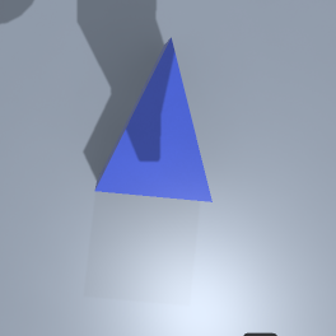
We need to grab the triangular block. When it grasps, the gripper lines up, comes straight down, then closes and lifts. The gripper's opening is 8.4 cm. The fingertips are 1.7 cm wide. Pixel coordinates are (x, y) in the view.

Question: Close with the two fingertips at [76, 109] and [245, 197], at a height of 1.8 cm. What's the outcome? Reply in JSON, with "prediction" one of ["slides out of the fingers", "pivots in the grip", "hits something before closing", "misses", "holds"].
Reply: {"prediction": "holds"}
